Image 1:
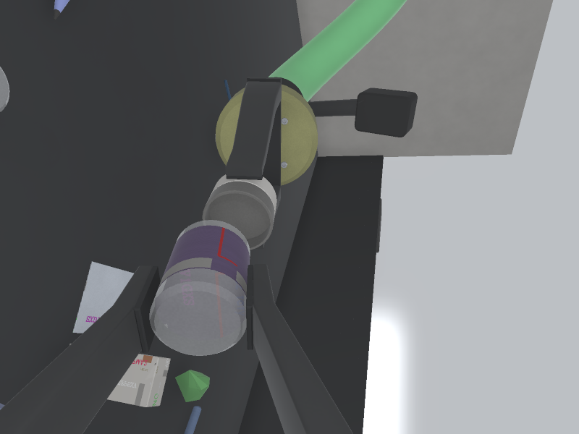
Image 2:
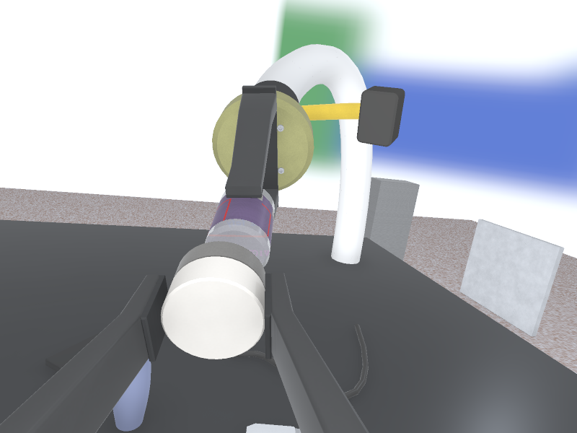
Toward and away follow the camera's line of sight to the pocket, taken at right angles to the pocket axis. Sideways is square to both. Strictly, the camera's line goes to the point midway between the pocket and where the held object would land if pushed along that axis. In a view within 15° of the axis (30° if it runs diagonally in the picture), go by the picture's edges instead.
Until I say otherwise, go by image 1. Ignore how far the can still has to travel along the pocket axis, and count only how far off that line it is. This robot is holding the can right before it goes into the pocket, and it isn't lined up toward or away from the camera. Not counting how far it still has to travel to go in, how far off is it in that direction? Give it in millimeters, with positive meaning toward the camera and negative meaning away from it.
+1.2 mm
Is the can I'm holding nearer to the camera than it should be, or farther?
It's nearer than it should be.
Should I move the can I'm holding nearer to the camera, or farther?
I should move it farther.
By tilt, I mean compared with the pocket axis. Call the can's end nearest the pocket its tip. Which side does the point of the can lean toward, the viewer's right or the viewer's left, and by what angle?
The viewer's left, 5°
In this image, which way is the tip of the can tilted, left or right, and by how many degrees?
Left, 5 degrees
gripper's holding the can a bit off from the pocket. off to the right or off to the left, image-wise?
to the left
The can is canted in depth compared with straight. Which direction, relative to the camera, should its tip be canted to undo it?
Toward the camera
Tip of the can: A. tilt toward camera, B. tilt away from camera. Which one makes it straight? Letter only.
A
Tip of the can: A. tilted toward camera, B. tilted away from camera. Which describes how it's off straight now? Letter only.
B
